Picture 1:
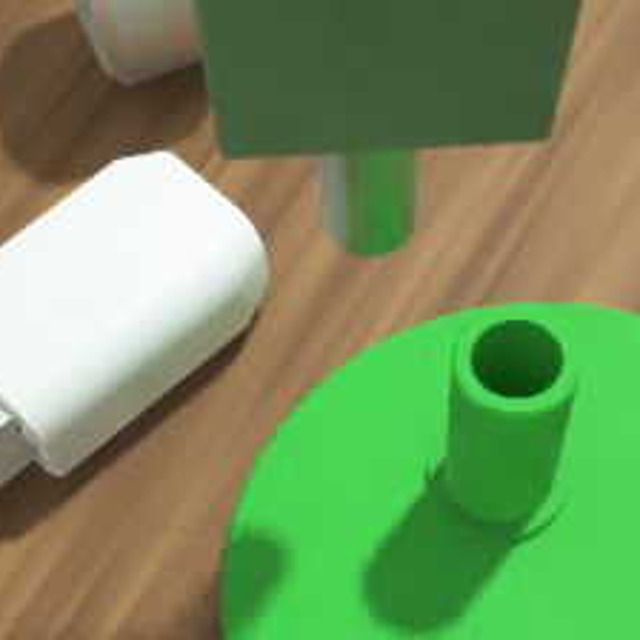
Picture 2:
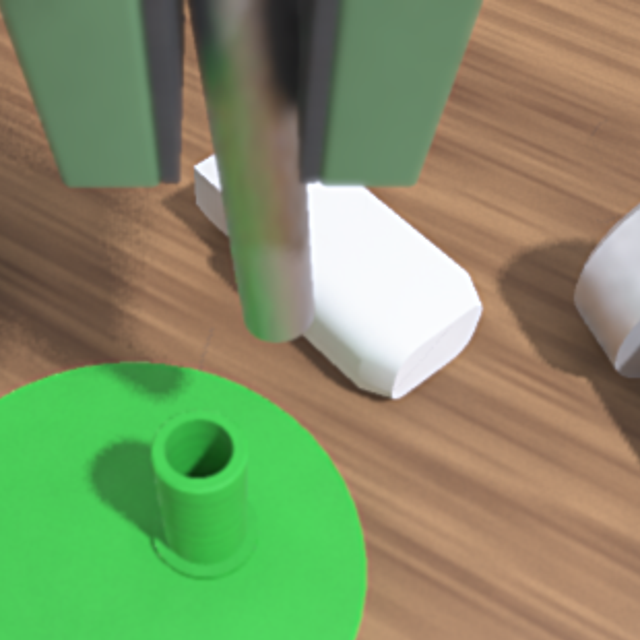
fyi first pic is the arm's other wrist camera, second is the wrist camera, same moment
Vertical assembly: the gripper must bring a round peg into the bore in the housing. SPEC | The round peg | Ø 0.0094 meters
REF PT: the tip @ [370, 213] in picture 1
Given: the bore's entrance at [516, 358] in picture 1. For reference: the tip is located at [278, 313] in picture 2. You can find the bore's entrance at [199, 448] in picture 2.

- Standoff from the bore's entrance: 10 mm
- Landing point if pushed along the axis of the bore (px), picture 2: [275, 365]
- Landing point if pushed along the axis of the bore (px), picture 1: [373, 284]
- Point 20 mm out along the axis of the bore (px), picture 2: [190, 349]
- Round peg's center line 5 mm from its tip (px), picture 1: [368, 180]
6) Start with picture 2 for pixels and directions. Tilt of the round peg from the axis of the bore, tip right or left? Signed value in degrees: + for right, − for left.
7
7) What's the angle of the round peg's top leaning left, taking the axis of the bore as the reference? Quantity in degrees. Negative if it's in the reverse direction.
7
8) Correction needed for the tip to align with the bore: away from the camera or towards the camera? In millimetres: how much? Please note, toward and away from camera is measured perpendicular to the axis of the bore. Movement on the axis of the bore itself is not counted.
14 mm towards
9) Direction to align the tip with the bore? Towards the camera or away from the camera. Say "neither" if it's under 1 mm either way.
Towards
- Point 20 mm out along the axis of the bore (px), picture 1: [537, 218]
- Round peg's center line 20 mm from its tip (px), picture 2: [263, 180]
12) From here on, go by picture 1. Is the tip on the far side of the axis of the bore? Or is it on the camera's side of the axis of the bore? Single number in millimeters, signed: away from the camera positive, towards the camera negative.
9
